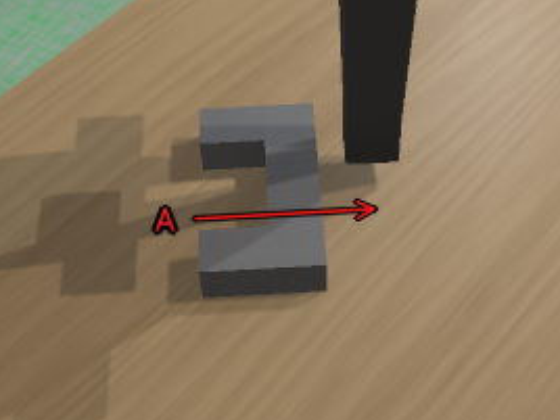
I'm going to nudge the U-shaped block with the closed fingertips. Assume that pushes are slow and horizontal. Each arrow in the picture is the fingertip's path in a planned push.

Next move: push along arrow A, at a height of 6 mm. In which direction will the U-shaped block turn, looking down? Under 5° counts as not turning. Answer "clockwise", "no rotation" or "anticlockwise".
anticlockwise
